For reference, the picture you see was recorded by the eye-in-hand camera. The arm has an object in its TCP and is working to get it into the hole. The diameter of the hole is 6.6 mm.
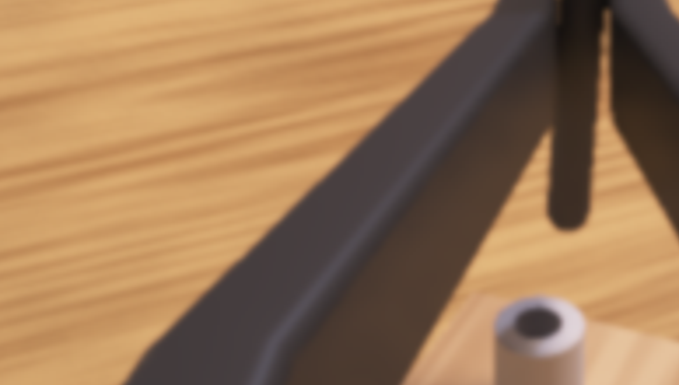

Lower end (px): (566, 228)
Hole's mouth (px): (538, 323)
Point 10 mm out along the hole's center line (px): (537, 257)
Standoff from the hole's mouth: 11.0 mm
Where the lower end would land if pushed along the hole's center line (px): (567, 299)
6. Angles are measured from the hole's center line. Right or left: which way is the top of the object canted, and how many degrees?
Right, 4 degrees
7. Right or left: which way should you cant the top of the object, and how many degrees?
Left, 4 degrees
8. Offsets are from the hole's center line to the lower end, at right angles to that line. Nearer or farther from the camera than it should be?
farther
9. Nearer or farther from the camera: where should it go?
nearer
